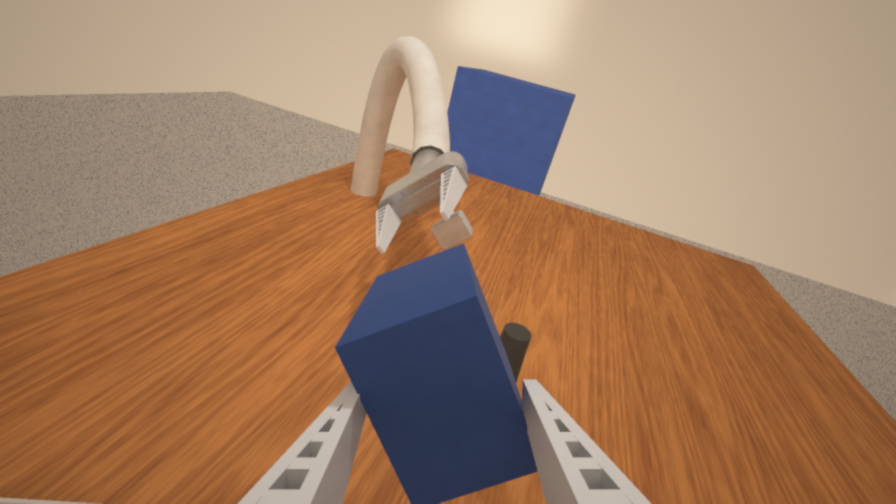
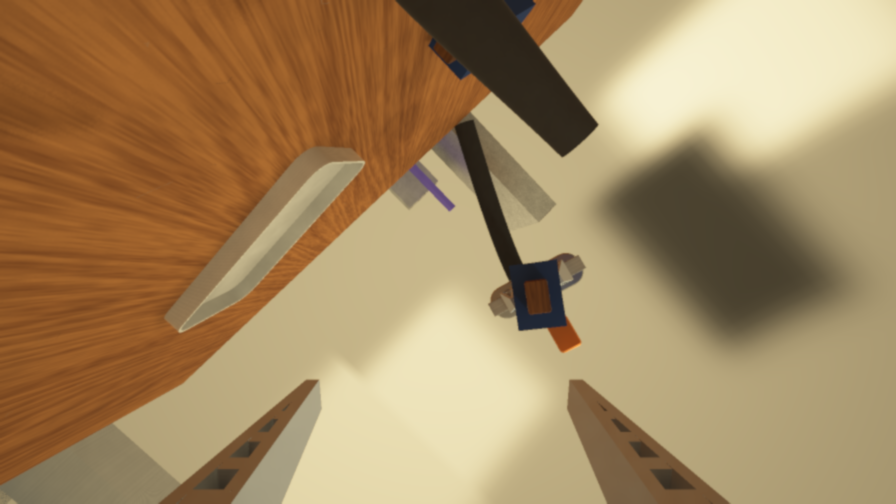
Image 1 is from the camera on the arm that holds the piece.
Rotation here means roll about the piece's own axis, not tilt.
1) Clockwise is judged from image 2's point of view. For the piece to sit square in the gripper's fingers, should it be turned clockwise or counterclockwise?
Counterclockwise
